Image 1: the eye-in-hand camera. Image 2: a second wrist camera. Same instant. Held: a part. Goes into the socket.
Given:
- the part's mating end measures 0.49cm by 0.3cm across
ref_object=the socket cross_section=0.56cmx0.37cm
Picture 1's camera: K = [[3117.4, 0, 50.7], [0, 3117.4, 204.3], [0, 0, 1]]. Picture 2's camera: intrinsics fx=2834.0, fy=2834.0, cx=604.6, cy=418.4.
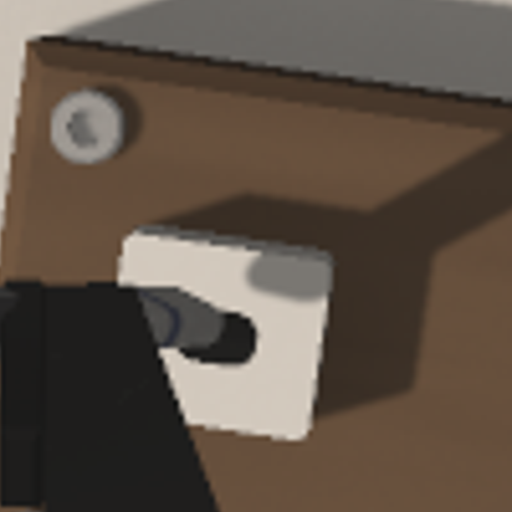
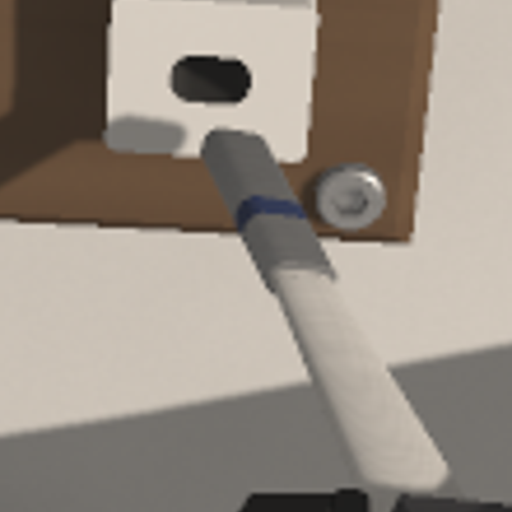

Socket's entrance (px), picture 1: [215, 336]
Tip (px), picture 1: [190, 316]
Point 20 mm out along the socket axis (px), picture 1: [197, 375]
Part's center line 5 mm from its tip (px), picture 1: [166, 317]
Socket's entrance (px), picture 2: [210, 80]
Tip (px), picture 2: [232, 146]
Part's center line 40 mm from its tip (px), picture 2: [415, 500]
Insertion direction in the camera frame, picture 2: [-0.12, -0.57, 0.81]
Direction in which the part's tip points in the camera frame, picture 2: [-0.37, -0.61, 0.70]
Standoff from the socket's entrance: 6.2 mm
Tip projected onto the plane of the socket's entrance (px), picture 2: [231, 105]
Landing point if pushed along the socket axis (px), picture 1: [196, 306]

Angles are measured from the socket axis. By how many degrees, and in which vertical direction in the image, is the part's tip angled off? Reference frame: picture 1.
6° down

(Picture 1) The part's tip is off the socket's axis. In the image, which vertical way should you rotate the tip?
Up

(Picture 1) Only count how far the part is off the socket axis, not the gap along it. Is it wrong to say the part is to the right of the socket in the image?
Yes

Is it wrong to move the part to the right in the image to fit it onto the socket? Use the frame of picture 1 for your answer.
No

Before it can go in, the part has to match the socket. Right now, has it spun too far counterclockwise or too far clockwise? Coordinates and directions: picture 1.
clockwise

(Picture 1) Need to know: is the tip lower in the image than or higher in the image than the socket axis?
Higher

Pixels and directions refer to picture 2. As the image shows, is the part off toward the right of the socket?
Yes

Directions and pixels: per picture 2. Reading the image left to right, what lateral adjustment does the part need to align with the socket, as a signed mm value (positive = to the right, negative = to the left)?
-1.5 mm

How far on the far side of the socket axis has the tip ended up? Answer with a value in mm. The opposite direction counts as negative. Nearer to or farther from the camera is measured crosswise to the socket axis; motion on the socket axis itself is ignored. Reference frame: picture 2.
2.1
